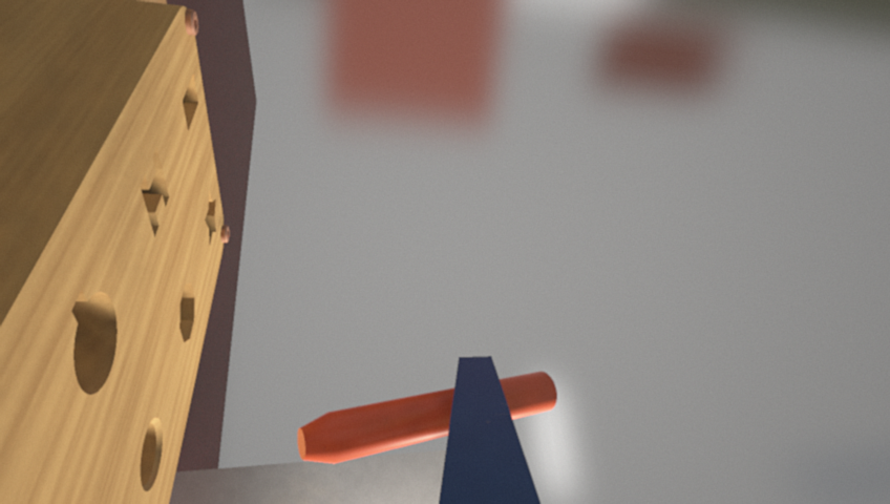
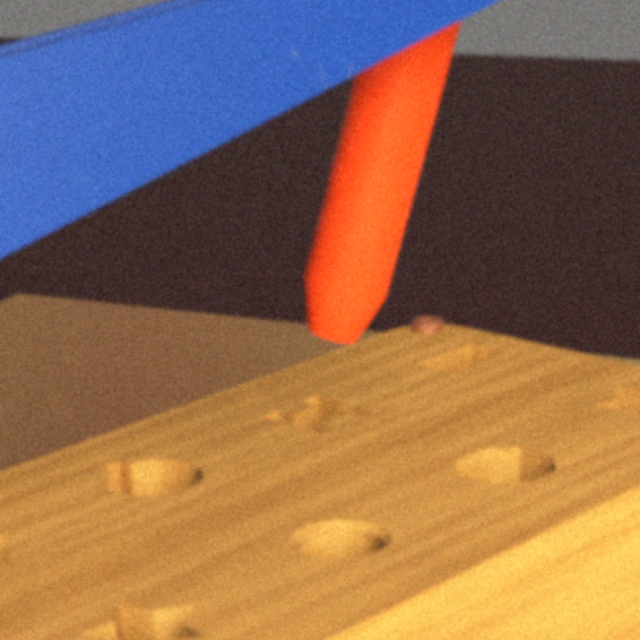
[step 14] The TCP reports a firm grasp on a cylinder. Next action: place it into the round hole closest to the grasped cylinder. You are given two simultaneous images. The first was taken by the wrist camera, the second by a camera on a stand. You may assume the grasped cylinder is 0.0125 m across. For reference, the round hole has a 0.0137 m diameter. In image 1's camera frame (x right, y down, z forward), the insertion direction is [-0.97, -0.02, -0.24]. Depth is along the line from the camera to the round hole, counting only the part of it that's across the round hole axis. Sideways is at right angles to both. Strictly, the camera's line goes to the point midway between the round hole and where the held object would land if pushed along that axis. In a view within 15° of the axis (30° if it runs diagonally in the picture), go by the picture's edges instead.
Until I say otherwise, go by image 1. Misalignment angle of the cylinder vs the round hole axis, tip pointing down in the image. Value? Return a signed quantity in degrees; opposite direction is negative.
+8
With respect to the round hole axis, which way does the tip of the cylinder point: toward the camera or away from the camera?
toward
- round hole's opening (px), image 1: (152, 453)
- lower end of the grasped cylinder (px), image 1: (301, 443)
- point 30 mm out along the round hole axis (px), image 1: (287, 443)
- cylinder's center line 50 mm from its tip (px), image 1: (470, 406)
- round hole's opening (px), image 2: (340, 539)
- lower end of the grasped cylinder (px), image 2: (332, 334)
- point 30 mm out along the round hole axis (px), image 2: (335, 355)
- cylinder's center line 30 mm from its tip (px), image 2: (385, 134)
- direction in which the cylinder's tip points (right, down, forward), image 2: [-0.24, 0.88, 0.41]
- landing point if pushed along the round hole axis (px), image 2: (338, 539)
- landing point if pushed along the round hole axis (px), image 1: (151, 454)
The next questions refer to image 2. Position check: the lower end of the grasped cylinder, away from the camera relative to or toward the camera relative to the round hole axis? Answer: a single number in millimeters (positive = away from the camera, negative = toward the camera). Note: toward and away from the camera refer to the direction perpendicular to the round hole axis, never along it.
0
